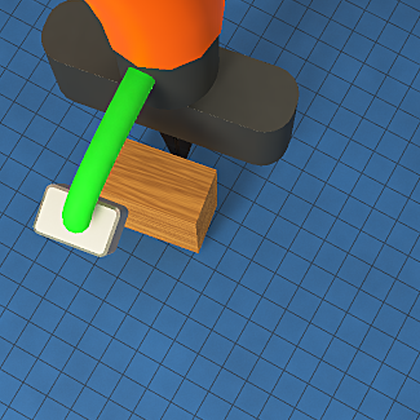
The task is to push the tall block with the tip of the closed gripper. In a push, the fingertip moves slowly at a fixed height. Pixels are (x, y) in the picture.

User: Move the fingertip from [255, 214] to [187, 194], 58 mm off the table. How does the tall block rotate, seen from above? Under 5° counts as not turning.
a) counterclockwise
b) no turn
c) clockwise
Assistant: b
